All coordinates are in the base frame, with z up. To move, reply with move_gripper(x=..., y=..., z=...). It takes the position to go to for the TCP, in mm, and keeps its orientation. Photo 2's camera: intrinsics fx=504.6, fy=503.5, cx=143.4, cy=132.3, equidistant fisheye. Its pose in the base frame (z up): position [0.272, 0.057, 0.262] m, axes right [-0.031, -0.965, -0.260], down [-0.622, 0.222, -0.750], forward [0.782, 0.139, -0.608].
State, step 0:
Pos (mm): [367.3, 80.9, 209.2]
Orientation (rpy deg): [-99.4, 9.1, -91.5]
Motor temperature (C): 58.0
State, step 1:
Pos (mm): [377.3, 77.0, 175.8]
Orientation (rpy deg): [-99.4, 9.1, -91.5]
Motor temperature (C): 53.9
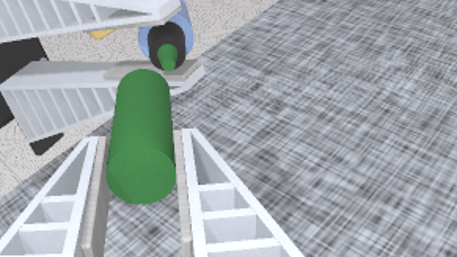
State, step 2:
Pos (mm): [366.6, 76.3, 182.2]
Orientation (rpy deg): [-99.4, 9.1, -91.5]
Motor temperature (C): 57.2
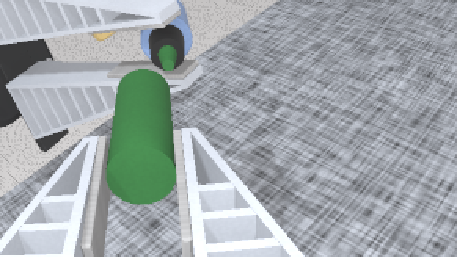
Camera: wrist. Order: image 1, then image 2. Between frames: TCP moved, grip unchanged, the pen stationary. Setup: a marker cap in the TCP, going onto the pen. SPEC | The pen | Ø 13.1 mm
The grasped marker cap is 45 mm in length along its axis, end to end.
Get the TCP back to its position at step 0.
move_gripper(x=367.3, y=80.9, z=209.2)

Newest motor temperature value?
57.2 C
